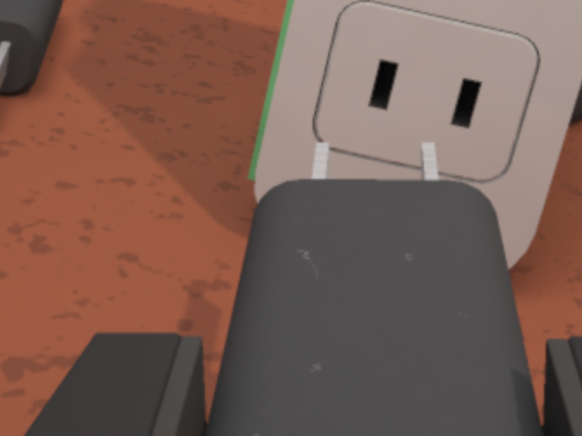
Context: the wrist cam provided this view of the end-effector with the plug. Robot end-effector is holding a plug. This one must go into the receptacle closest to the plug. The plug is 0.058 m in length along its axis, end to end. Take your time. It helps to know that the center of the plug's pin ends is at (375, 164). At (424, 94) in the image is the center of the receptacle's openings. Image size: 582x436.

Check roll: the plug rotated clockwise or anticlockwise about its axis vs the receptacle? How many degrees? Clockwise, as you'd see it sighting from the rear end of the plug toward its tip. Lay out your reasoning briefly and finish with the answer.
Across its tip, its midline runs from (317, 163) to (433, 164)
Matched to the receptacle, that would run from (318, 151) to (431, 176)
So it's rolled about 13° anticlockwise
Answer: 13° anticlockwise

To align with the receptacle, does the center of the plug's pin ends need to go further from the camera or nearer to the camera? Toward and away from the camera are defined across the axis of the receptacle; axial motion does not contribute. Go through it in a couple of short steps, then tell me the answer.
Tip at (375, 164), receptacle at (424, 94)
Gap along the axis ≈ 27.9 mm
Pushed straight in, it lands at (374, 79)
Its miss has a component of 17.9 px nearer to the camera
Scale that way ≈ 6.27 px/mm
Offset = 17.9 / 6.27 = 2.9 mm
Answer: further

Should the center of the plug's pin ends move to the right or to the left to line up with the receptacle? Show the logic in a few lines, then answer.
Tip at (375, 164), receptacle at (424, 94)
Gap along the axis ≈ 27.9 mm
Pushed straight in, it lands at (374, 79)
Its miss has a component of 48.8 px to the left
Scale that way ≈ 6.7 px/mm
Offset = 48.8 / 6.7 = 7.3 mm
Answer: right

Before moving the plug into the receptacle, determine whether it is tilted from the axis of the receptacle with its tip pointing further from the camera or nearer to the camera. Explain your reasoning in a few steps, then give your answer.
Tip at (375, 164)
30 mm back along its center line: (374, 324)
If it were straight, that would be at (376, 311)
The difference has a component of 13.1 px further from the camera
At about 9.53 px/mm, that's 13.1 / 9.53 = 1.4 mm
Its rear end leans asin(1.4 / 30) = 3° that way, so its tip points nearer to the camera
Answer: nearer
